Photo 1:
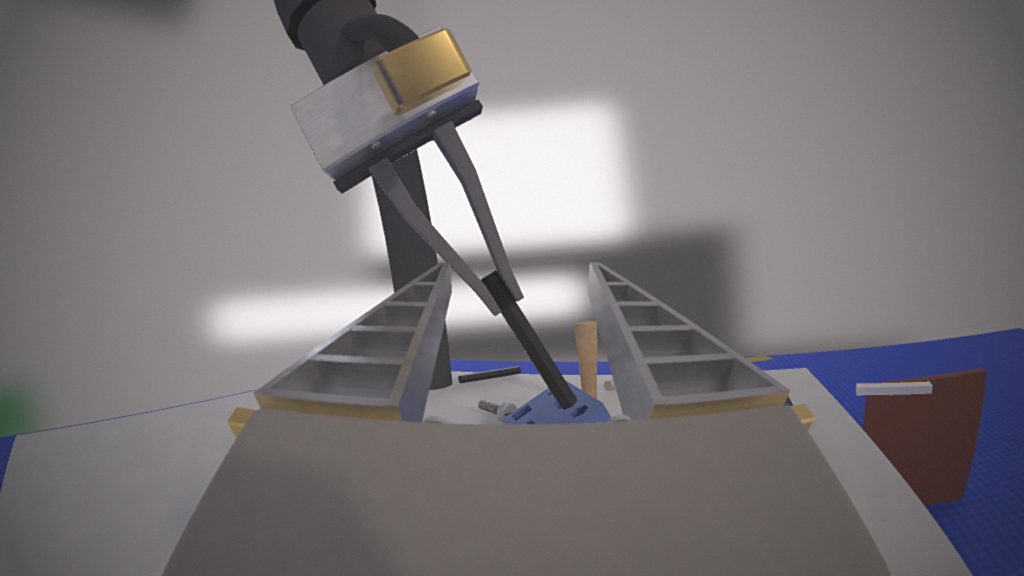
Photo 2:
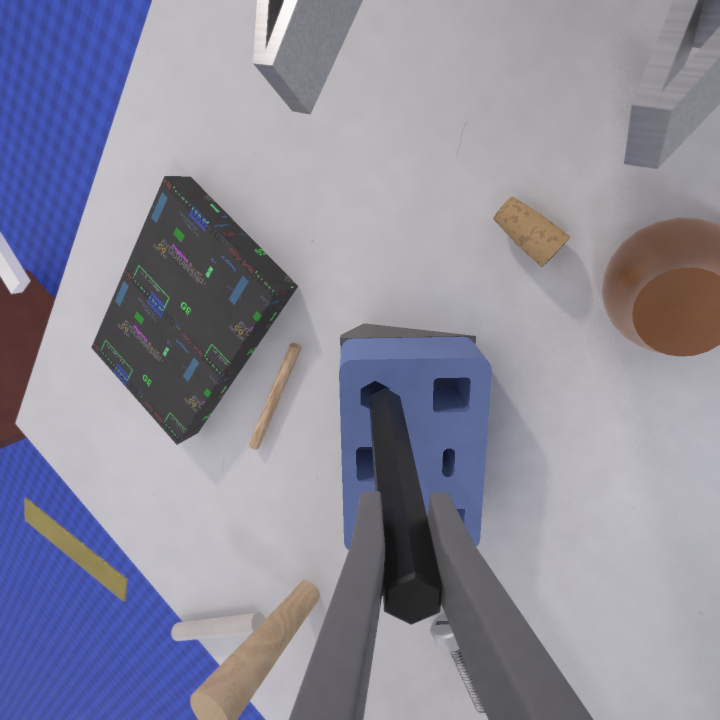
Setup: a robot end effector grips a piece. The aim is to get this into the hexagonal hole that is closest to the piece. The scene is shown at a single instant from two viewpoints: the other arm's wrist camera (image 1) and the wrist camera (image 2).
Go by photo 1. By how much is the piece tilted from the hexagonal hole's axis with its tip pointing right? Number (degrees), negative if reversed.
0
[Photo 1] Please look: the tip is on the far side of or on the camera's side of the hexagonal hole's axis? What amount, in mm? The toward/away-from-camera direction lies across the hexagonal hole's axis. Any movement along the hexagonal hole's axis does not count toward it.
Camera's side, 1.2 mm
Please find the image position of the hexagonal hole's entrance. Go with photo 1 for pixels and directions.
(579, 411)
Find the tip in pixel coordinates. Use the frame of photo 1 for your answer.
(569, 404)
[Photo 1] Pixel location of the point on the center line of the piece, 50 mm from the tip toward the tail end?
(526, 336)
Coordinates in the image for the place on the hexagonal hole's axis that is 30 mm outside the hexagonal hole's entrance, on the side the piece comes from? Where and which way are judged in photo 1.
(555, 372)
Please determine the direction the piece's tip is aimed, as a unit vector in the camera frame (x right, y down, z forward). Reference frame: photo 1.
[0.53, 0.85, 0.09]
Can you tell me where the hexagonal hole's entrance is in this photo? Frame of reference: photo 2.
(375, 396)
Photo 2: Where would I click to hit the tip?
(384, 403)
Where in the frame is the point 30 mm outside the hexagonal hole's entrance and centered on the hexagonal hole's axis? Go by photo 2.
(378, 433)
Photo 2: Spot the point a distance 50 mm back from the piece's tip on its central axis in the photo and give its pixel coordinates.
(395, 479)
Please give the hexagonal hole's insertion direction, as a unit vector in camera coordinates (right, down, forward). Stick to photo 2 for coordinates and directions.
[-0.01, -0.31, 0.95]
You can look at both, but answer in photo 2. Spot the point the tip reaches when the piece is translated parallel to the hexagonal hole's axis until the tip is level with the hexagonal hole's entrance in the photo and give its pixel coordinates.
(383, 394)
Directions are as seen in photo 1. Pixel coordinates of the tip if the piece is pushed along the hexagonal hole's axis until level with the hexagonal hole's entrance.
(576, 414)
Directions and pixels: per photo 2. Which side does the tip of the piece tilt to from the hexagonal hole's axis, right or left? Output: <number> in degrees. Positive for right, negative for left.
0
